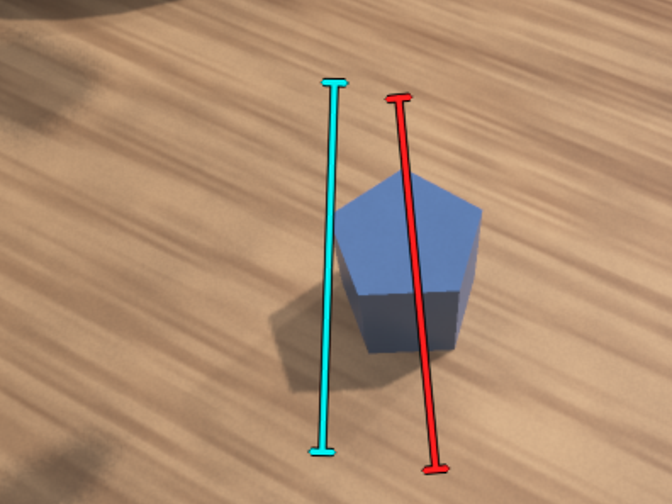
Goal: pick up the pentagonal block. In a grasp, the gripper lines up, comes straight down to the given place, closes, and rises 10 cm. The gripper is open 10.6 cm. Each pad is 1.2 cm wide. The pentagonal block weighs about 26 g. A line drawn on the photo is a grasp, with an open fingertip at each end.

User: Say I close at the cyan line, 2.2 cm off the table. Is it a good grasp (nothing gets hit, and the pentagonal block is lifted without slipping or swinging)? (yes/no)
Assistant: no
